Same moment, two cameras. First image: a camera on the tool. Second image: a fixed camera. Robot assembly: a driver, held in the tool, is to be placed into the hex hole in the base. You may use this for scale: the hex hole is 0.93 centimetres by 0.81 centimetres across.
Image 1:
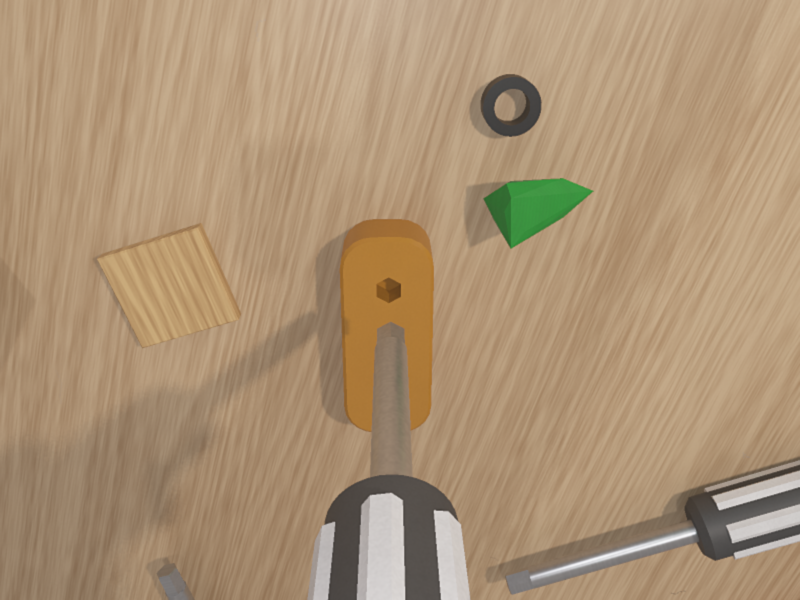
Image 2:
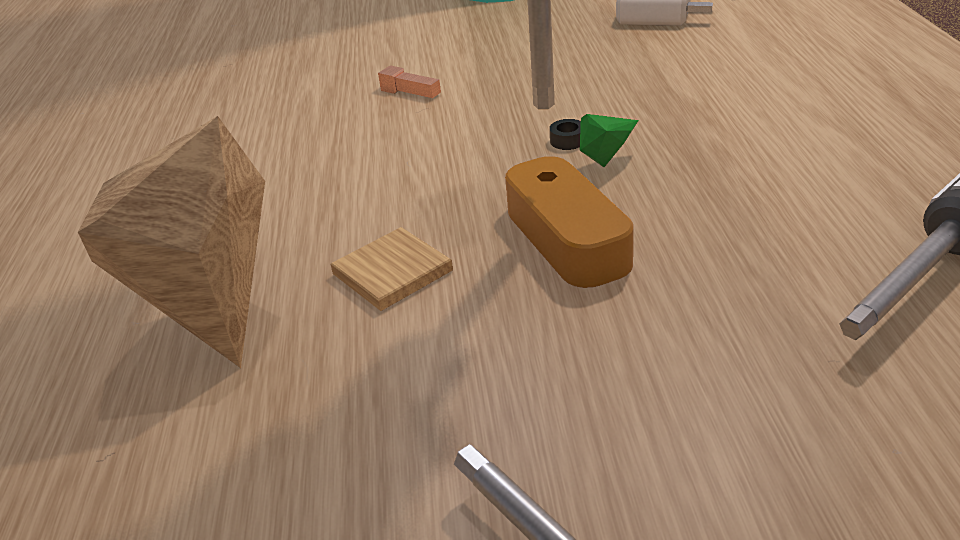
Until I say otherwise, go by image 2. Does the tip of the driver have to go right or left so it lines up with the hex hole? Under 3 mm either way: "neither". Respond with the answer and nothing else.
neither
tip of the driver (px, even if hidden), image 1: (390, 334)
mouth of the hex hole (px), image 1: (388, 290)
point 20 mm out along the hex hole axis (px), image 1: (388, 316)
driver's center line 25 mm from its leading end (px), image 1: (390, 379)
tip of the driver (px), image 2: (544, 105)
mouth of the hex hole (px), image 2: (546, 176)
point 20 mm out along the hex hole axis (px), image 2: (544, 135)
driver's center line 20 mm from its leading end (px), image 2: (541, 60)
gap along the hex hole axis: 33.7 mm
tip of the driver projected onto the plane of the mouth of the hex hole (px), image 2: (547, 175)
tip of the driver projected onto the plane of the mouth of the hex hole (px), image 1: (390, 289)

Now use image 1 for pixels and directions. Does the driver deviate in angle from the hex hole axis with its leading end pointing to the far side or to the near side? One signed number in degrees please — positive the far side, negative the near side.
-1
